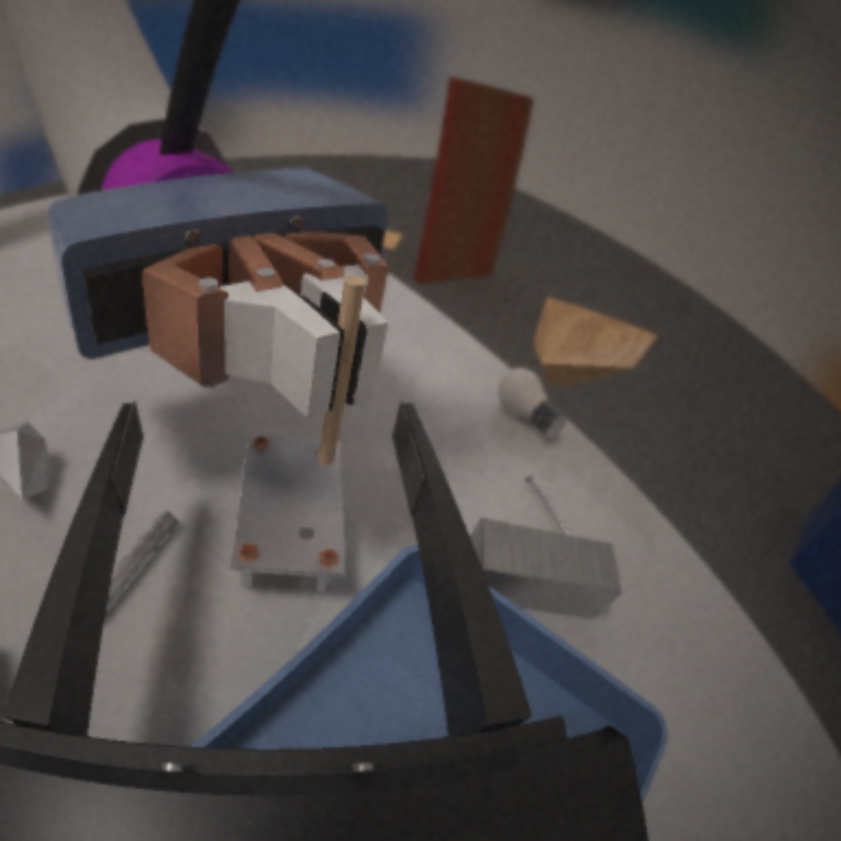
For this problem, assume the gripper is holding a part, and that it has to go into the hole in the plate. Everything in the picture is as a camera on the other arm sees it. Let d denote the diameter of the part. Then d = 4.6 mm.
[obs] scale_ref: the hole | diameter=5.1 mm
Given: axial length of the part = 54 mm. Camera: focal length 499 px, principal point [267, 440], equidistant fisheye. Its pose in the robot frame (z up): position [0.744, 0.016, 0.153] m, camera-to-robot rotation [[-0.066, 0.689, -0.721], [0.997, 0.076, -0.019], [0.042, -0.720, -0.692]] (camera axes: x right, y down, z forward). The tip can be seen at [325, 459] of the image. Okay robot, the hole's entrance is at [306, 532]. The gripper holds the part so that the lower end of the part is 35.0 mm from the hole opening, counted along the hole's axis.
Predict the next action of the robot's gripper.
Shift the part 1.8 mm left. Then guide it straight in.

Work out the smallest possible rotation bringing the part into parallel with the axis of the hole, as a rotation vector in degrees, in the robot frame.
[0, 0, 0]

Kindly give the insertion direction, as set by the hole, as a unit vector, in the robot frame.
[0.00, 0.00, -1.00]

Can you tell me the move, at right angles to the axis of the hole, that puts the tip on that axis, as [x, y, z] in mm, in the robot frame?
[-0.1, -1.9, 0.0]

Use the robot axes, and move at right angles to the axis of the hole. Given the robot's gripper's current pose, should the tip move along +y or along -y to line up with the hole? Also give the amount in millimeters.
-y, 1.9 mm
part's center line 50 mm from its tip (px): [352, 296]
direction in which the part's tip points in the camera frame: [-0.04, 0.72, 0.69]
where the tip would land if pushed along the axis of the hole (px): [312, 533]
